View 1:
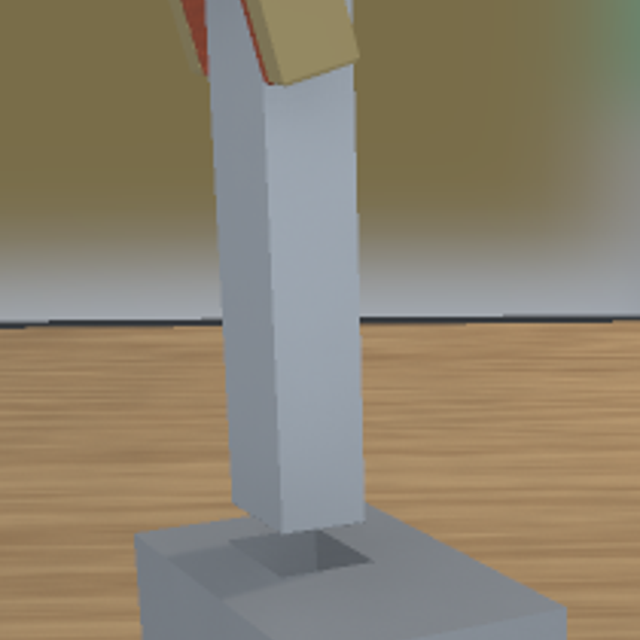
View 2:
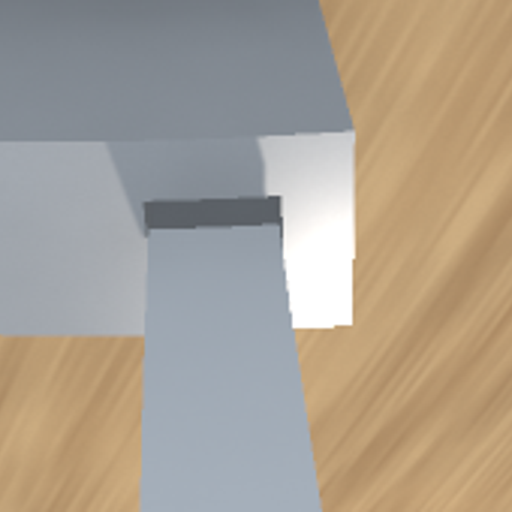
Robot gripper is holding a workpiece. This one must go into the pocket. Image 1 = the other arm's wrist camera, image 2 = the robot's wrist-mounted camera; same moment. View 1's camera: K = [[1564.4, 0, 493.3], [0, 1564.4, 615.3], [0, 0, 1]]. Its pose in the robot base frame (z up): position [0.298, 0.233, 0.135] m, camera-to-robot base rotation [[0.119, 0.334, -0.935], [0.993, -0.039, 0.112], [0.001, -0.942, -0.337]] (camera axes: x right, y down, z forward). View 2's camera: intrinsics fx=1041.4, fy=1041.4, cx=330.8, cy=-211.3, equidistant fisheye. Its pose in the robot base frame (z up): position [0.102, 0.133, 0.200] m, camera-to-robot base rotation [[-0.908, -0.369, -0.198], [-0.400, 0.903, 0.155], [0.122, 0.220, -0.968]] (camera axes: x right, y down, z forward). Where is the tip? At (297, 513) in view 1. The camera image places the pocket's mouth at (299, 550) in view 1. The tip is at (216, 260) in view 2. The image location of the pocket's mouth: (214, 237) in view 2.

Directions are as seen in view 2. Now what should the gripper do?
It's lined up and straight, so push it straight in.
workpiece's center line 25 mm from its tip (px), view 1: (291, 353)
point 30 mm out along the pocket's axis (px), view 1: (290, 361)
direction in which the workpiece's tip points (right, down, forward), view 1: [0.00, 0.94, 0.33]
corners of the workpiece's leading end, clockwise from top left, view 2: (148, 228), (278, 223), (280, 288), (155, 294)
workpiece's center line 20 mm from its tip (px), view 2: (220, 344)
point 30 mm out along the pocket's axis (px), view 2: (221, 362)
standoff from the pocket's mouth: 6.1 mm
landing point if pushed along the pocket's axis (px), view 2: (215, 237)
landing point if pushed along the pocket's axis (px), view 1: (298, 550)
